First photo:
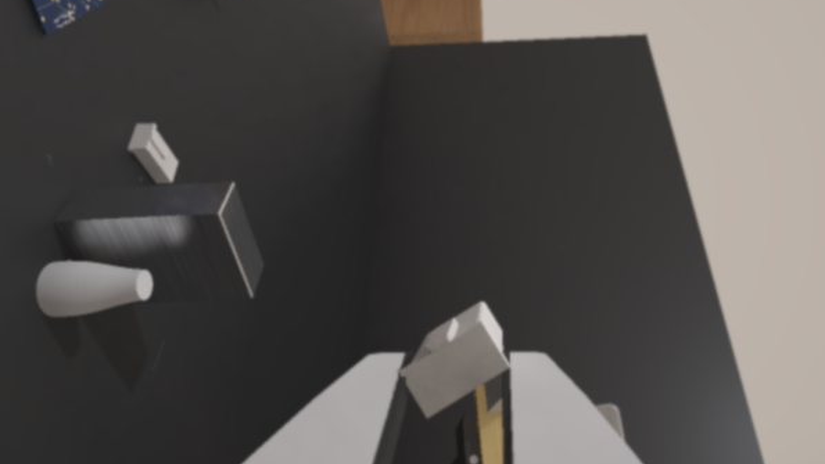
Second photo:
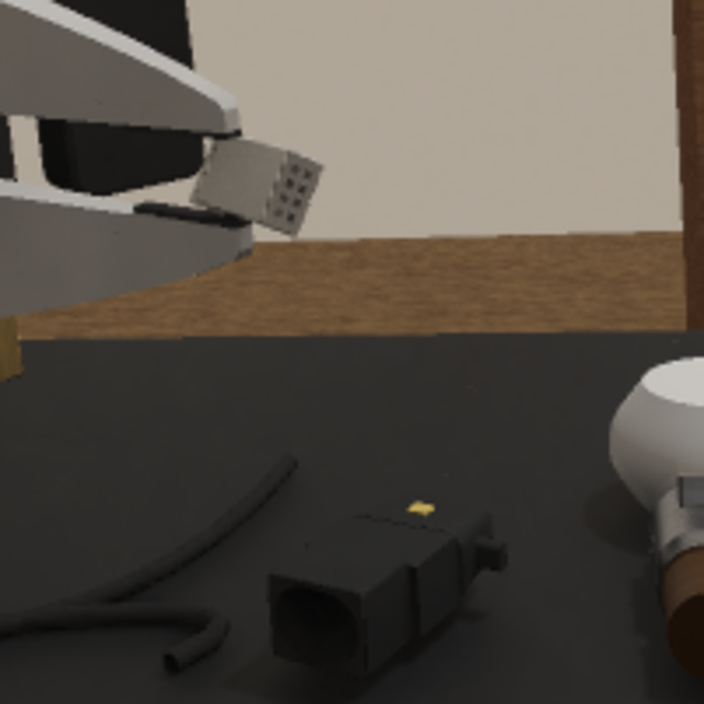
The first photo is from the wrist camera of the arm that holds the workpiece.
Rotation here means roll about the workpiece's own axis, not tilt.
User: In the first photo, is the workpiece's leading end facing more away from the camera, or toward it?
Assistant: away
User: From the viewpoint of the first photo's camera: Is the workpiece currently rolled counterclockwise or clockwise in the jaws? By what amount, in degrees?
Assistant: counterclockwise, 31°
